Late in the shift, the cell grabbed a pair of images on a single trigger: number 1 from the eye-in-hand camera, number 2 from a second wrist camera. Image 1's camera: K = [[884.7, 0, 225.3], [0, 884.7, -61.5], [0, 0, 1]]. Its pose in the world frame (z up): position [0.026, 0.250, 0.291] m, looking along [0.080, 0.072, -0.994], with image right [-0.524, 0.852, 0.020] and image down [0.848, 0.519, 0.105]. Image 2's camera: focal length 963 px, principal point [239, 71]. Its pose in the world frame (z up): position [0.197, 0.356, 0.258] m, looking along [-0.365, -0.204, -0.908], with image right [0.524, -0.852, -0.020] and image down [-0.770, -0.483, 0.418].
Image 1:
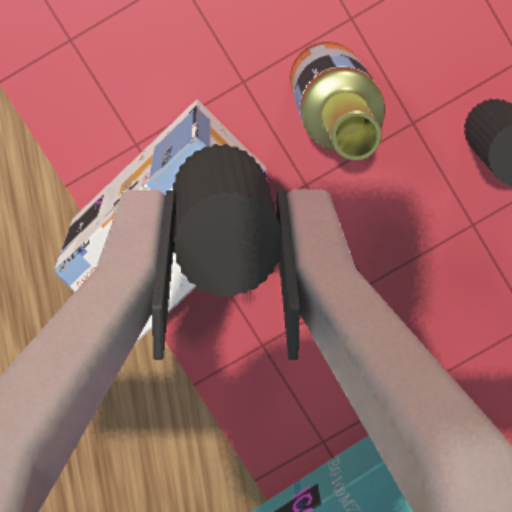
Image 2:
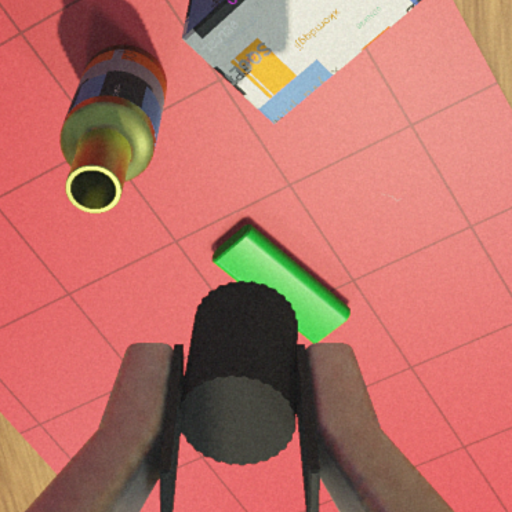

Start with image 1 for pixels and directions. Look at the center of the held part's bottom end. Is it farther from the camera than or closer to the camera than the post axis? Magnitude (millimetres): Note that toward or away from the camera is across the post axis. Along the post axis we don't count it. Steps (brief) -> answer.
Image 1: leading end at [219, 189], post at [356, 136]
Image 2: leading end at [246, 322], post at [93, 189]
Let g be the gap along the axis, d the offset away from image 1's camera, and s the offset to the right in image 1
s ≈ -35.2 mm
In image 1 it looks -2.7 mm out along the axis: 0.35 g + 0.92 d + 0.19 s = -2.7
In image 2 it looks 17.3 mm out along the axis: 0.55 g - 0.7 d + 0.46 s = 17.3
Solving: g = 44.7 mm, d = -12.7 mm
Answer: 12.7 mm closer
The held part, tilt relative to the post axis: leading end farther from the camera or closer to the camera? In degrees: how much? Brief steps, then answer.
Leading end at [219, 189]
20 mm back along its center line: [226, 229]
If it were straight, that would be at [221, 229]
The difference has a component of 1.5 px farther from the camera
At about 4.9 px/mm, that's 1.5 / 4.9 = 0.3 mm
Its rear end leans asin(0.3 / 20) = 1° that way, so its leading end points closer to the camera
Answer: 1° closer
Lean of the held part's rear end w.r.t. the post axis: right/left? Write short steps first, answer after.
Leading end at [219, 189]
20 mm back along its center line: [226, 229]
If it were straight, that would be at [221, 229]
The difference has a component of 4.6 px right
At about 5.1 px/mm, that's 4.6 / 5.1 = 0.9 mm
Its rear end leans asin(0.9 / 20) = 3° that way, so its leading end points left
Answer: right
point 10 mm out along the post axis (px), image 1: [362, 148]
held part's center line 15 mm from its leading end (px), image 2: [241, 375]
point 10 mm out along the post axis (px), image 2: [86, 212]
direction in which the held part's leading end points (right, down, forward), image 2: [0.07, -0.41, 0.91]
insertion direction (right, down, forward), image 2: [0.02, -0.42, 0.91]
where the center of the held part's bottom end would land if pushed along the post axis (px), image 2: [248, 202]
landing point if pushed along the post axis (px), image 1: [217, 125]
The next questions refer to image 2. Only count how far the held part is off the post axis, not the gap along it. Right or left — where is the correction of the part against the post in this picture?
Left
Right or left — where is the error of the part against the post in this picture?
Right
